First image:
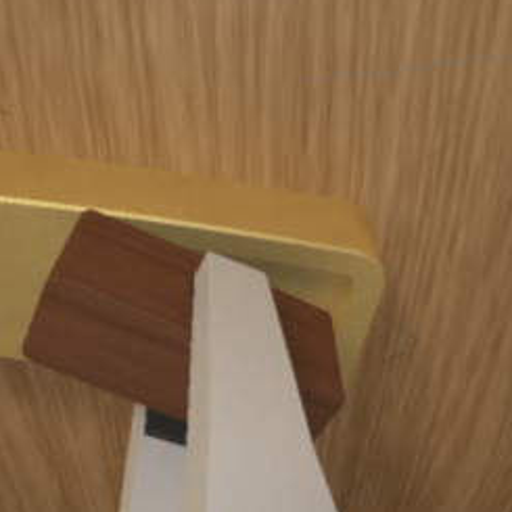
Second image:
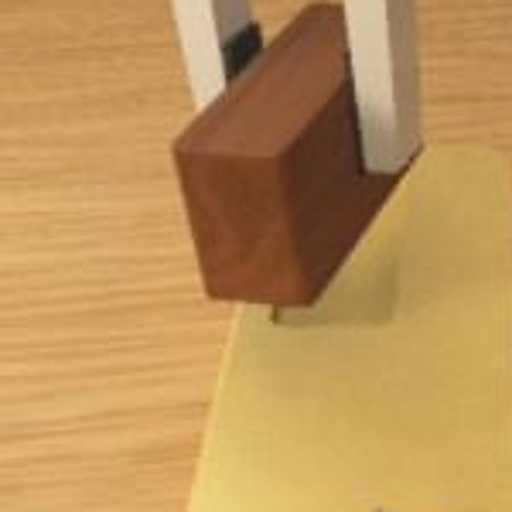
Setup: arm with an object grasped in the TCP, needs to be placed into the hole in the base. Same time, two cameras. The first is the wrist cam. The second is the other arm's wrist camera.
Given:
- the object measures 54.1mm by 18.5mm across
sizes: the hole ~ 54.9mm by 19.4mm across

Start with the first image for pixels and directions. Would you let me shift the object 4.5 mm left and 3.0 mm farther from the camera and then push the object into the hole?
No. That move goes the wrong way. Tilt the object's tail end 5° farther from the camera, pivoting on its leading end. Twist it 17° counterclockwise, as seen from its tail end. Shift the object 4.5 mm right and 3.0 mm farther from the camera. Then guide it straight in.
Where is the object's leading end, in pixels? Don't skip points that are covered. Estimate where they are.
[195, 296]
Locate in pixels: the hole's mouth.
[217, 292]
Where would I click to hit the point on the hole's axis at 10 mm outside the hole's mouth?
[214, 321]
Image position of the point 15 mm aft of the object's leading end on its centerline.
[188, 340]
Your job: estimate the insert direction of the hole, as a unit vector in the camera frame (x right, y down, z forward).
[0.09, -0.65, 0.75]
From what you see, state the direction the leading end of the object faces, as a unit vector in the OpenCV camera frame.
[0.07, -0.59, 0.81]
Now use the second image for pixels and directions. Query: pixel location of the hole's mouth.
[344, 236]
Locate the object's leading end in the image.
[322, 216]
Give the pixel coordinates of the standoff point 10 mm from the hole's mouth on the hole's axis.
[340, 184]
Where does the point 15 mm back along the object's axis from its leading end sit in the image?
[308, 134]
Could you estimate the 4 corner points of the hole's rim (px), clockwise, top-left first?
[303, 160], [408, 160], [392, 326], [268, 326]
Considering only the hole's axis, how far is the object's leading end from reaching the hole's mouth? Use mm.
6.6 mm
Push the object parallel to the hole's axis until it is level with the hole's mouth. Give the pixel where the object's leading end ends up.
[325, 250]
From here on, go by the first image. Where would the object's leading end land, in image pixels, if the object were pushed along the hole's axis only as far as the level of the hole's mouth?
[197, 277]
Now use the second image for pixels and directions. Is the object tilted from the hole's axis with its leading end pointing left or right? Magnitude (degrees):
5° right
